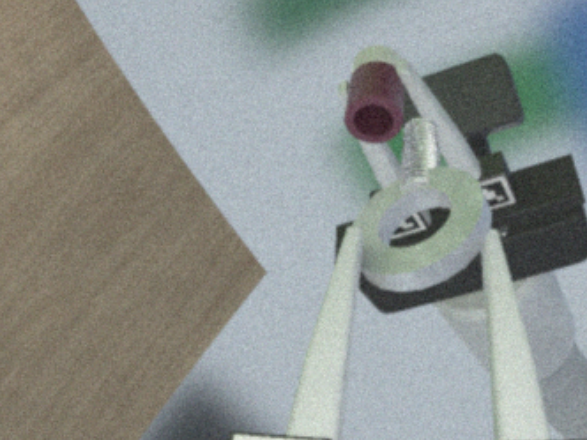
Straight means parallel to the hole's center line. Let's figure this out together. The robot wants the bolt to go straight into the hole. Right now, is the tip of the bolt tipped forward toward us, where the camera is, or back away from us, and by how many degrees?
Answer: Back away from us, 1.7 degrees.
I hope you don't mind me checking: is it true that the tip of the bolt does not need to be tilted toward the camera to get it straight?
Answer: No
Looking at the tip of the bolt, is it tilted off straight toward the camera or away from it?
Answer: Away
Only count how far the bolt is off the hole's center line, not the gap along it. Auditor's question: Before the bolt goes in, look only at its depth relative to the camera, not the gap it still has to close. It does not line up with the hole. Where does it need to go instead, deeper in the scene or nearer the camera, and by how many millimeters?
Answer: Deeper in the scene, 1.7 mm
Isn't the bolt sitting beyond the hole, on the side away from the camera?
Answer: No
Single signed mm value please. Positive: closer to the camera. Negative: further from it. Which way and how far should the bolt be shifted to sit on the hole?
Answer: -1.7
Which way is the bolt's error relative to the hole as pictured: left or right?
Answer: Right
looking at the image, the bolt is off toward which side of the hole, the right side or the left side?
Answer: the right side
